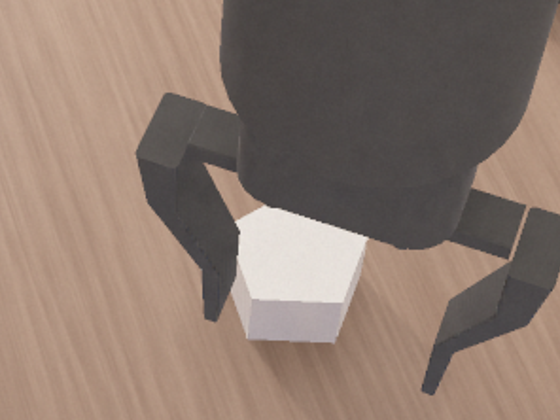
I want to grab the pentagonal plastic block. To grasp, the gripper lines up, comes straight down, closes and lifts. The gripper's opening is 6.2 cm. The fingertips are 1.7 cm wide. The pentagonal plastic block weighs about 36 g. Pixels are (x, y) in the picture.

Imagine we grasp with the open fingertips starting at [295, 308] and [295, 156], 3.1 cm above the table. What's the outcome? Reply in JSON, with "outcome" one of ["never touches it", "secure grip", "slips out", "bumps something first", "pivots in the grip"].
{"outcome": "never touches it"}
